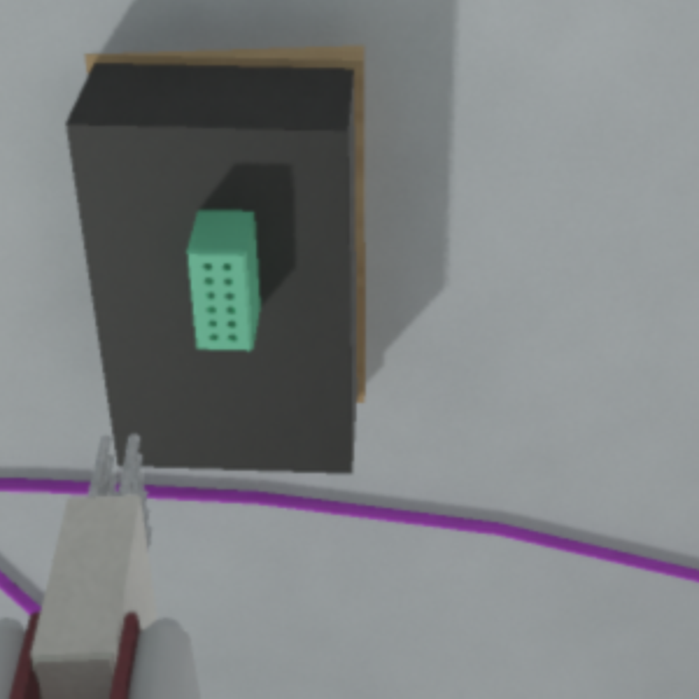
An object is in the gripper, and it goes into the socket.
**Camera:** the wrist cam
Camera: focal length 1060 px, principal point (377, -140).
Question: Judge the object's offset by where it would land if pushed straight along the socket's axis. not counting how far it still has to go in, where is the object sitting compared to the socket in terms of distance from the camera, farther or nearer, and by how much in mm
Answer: nearer, 16.8 mm
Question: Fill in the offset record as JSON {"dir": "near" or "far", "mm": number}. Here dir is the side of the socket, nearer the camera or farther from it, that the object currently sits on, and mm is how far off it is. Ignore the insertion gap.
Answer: {"dir": "near", "mm": 16.8}
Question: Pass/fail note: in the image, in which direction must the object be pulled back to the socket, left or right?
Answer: Right
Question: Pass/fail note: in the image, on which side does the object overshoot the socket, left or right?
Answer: Left
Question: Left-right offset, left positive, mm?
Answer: 5.4 mm
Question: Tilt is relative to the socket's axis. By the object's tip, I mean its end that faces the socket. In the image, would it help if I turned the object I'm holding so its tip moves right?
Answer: Yes
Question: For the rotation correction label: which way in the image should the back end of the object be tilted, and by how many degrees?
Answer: Left, 4.3°
